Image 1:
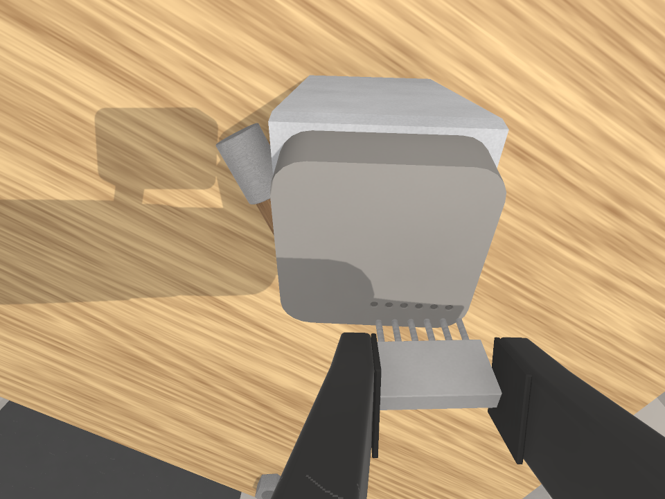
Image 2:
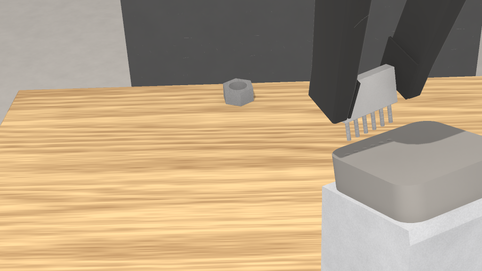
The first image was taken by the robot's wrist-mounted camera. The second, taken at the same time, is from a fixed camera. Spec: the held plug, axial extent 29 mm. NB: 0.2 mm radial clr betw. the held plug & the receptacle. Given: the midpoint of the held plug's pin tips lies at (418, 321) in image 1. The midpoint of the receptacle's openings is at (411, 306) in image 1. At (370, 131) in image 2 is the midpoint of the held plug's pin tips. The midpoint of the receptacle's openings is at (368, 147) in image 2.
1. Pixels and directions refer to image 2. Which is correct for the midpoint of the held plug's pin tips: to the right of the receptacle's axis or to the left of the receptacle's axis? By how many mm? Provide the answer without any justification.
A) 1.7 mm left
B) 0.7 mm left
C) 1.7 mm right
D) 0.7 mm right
C

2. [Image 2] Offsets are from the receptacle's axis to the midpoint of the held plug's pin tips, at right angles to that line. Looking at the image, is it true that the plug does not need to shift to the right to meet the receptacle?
Yes

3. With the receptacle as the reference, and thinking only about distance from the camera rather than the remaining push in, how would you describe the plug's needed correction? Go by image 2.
Further from the camera

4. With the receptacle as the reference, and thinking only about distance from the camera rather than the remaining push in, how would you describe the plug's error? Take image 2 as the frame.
Closer to the camera than the target

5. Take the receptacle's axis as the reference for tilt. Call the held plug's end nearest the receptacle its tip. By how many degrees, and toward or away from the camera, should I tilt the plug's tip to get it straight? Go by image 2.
6 degrees, toward the camera.
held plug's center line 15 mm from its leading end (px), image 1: (428, 358)
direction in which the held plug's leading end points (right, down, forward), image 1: [-0.02, -0.59, 0.81]
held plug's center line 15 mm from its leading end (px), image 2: (367, 103)
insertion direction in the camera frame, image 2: [0.16, 0.93, 0.32]
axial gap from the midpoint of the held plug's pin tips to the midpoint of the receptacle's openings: 9.8 mm
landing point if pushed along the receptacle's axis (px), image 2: (372, 149)
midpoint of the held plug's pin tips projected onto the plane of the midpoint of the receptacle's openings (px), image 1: (415, 298)

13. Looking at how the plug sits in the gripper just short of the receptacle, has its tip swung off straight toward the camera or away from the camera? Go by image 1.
Its tip has swung 4° away from the camera.
